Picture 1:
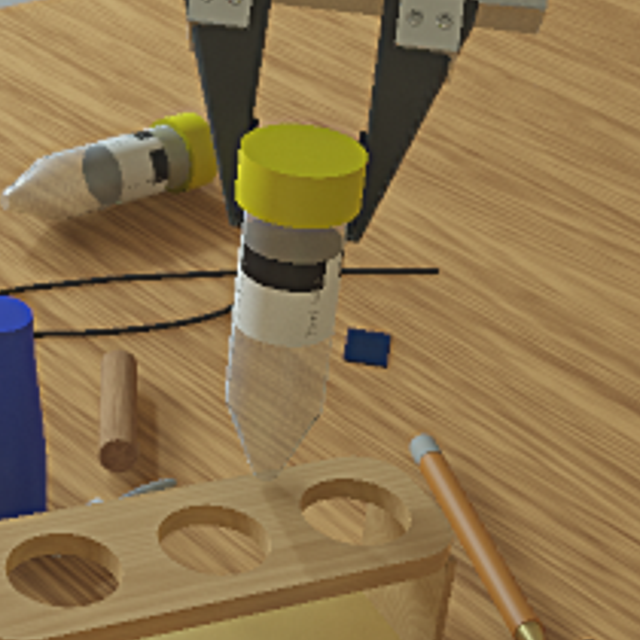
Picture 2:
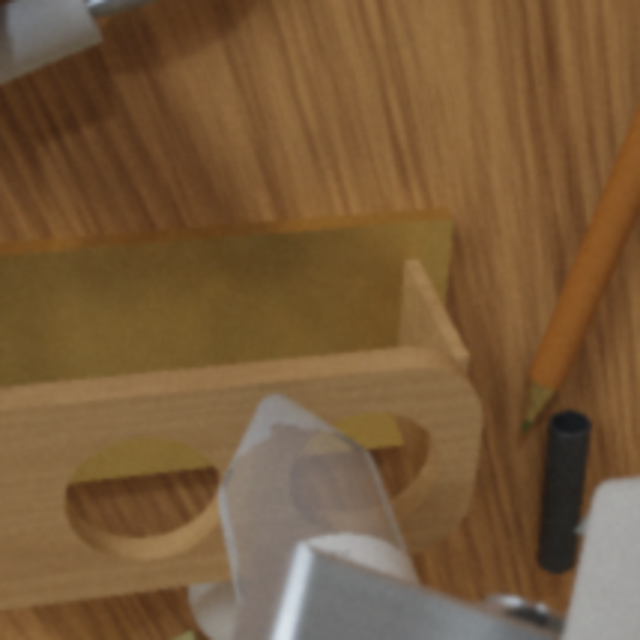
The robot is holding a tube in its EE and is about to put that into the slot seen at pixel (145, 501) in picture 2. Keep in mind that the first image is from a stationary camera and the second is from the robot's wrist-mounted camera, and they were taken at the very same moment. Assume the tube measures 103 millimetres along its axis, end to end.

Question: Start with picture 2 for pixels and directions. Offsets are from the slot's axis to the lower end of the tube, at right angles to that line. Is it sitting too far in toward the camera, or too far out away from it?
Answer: Too far in toward the camera

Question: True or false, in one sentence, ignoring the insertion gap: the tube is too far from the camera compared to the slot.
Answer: False, it is not too far from the camera.

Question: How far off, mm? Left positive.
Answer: -27.9 mm

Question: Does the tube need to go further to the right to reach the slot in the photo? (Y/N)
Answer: N

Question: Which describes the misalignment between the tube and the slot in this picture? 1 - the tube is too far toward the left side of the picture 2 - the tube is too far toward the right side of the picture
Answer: 2
